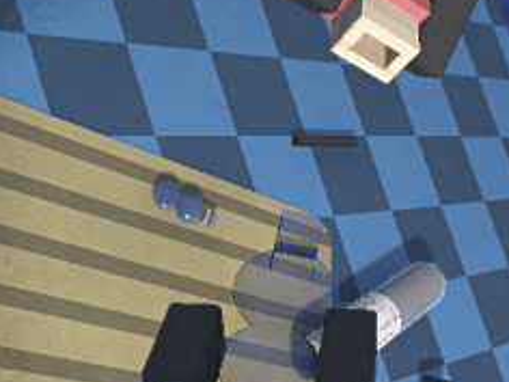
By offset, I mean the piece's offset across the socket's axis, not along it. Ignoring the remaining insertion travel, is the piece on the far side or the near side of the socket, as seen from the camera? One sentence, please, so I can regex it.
It is on the far side.
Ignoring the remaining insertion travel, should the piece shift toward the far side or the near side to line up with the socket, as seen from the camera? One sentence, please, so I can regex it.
It should shift toward the near side.
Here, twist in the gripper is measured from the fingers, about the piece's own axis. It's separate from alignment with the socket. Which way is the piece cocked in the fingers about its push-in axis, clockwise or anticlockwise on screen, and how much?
clockwise, 6.8°
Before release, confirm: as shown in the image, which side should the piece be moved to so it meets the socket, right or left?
Right
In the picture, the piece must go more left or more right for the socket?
More right
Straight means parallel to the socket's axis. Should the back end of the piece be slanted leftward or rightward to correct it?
It should be slanted rightward.
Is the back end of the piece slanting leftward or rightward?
It slants leftward.
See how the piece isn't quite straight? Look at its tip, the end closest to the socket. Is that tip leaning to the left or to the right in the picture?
Right
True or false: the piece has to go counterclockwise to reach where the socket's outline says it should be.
False.
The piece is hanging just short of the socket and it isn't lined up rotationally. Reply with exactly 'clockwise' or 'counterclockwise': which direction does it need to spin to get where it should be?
clockwise
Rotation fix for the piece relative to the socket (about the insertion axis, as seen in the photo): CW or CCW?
CW
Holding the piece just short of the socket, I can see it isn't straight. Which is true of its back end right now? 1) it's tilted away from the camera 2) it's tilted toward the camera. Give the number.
1
